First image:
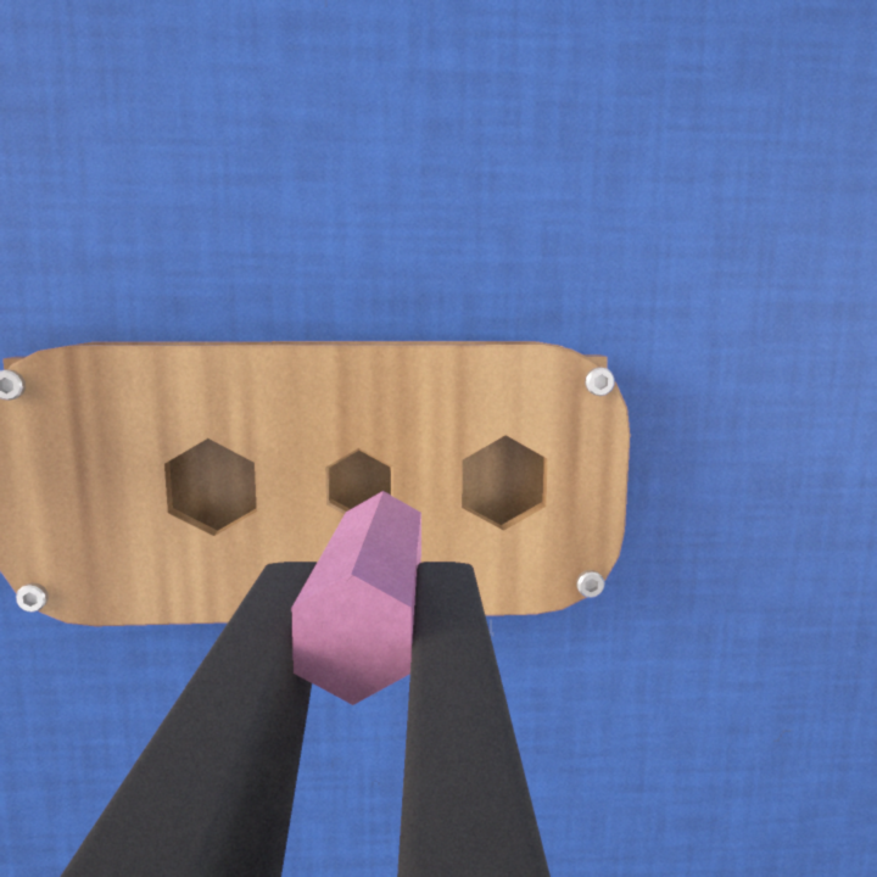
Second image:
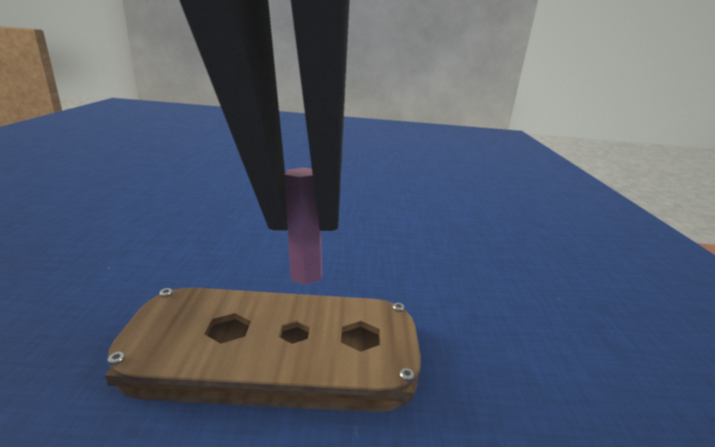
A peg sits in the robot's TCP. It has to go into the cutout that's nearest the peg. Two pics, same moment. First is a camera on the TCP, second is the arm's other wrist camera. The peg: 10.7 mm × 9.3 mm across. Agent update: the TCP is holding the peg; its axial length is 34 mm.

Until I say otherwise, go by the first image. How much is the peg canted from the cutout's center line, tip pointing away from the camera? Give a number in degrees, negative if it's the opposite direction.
4

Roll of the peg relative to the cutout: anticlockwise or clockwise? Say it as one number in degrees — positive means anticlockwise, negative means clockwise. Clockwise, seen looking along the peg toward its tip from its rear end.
0

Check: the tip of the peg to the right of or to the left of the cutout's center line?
right

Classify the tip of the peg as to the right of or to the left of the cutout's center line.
right
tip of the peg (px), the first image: (383, 533)
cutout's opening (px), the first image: (359, 485)
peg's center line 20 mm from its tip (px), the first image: (368, 585)
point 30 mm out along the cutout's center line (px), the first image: (350, 553)
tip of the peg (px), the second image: (307, 275)
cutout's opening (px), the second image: (294, 331)
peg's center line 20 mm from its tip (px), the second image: (304, 216)
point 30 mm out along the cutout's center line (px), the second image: (295, 255)
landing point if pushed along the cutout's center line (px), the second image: (305, 332)
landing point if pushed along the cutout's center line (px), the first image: (384, 485)

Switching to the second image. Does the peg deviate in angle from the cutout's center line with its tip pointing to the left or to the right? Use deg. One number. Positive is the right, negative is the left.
3

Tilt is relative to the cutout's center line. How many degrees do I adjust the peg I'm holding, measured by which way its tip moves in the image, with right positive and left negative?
-3°
